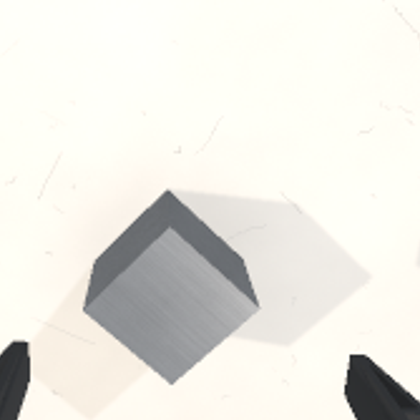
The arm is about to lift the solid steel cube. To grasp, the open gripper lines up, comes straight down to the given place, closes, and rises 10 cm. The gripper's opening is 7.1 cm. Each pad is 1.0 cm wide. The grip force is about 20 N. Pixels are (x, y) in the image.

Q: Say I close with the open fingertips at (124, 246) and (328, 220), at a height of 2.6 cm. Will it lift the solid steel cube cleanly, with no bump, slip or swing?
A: No
